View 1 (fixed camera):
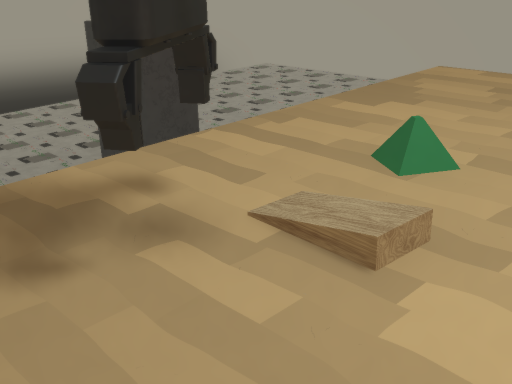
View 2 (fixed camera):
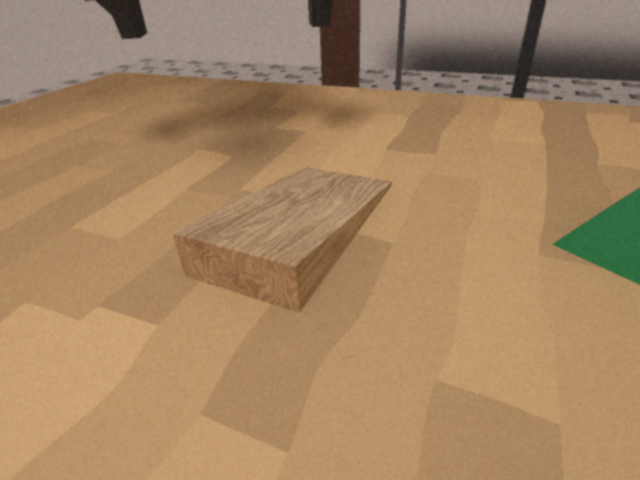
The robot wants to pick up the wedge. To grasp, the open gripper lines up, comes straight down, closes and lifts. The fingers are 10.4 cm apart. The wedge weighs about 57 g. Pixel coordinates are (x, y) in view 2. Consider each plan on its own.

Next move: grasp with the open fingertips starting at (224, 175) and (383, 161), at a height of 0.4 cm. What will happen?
It slips out of the fingers as they lift.

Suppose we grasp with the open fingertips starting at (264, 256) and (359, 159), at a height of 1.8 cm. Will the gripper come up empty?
Yes

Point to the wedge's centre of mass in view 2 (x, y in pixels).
(287, 226)

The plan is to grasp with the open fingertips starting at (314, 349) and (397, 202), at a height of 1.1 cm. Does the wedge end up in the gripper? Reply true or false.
false

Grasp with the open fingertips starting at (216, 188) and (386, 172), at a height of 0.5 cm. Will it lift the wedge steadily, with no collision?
No

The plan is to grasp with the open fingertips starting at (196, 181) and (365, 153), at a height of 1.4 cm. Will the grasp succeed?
No
